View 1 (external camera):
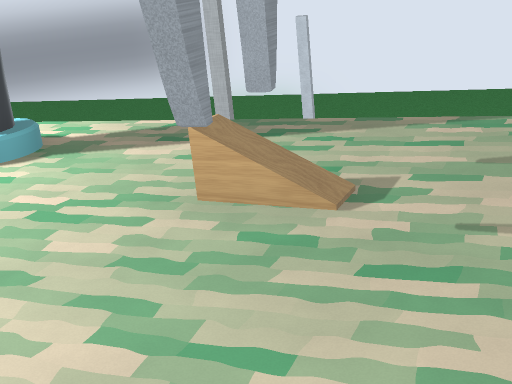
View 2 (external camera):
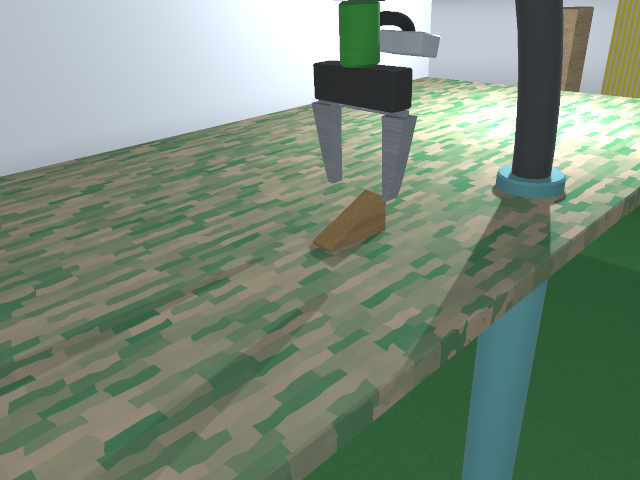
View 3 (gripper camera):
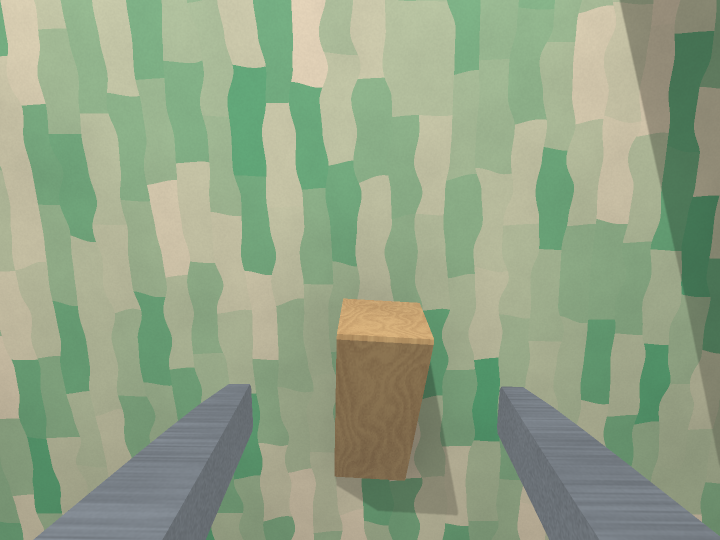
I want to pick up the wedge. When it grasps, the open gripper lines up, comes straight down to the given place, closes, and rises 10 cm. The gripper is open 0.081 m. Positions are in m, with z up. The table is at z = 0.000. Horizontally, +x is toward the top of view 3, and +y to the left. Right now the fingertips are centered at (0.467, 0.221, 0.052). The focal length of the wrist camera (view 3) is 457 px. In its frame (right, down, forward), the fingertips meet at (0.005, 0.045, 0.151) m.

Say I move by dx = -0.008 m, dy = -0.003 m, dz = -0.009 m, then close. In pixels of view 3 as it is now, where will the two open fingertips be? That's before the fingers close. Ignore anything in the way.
(268, 413) and (498, 416)

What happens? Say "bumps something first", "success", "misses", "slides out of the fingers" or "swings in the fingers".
misses

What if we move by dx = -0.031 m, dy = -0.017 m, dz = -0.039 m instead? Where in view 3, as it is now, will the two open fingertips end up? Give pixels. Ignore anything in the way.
(317, 427) and (508, 429)

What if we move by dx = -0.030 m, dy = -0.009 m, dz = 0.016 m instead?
(274, 520) and (537, 524)

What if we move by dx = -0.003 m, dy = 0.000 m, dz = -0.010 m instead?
(259, 400) and (489, 403)
